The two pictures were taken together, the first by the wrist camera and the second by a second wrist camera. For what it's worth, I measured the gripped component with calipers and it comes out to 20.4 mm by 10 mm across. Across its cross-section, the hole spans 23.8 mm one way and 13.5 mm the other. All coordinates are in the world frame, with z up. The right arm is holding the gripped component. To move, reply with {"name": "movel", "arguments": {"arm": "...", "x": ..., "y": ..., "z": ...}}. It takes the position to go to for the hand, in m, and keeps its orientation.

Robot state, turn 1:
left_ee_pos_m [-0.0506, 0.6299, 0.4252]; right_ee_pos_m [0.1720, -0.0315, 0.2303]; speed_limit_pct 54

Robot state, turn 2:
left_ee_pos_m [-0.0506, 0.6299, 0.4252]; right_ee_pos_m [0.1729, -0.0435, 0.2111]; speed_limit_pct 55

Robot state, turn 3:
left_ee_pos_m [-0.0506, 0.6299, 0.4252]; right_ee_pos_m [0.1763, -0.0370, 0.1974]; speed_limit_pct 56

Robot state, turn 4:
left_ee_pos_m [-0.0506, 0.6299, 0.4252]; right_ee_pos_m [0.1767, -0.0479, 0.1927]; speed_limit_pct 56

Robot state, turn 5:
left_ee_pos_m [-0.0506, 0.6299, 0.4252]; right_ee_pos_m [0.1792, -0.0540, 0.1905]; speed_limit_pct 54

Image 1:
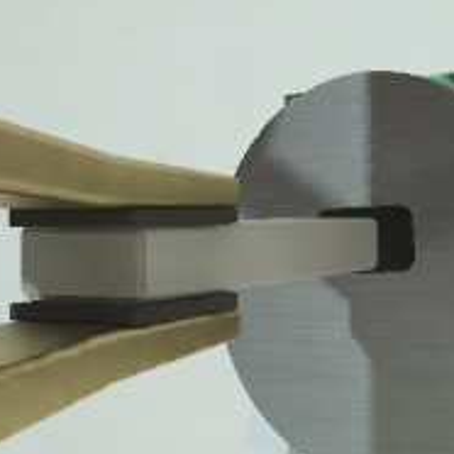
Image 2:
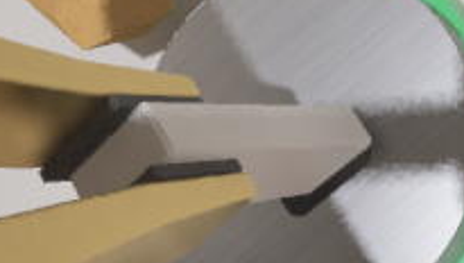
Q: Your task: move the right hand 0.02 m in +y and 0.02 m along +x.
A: {"name": "movel", "arguments": {"arm": "right", "x": 0.1992, "y": -0.0340, "z": 0.1905}}
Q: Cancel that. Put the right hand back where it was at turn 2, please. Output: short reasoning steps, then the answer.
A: Now at [0.1792, -0.0540, 0.1905]
Move by [-0.0063, 0.0105, 0.0206]
x: 0.1792 - 0.0063 = 0.1729
y: -0.0540 + 0.0105 = -0.0435
z: 0.1905 + 0.0206 = 0.2111
So: {"name": "movel", "arguments": {"arm": "right", "x": 0.1729, "y": -0.0435, "z": 0.2111}}
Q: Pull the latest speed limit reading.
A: 54%
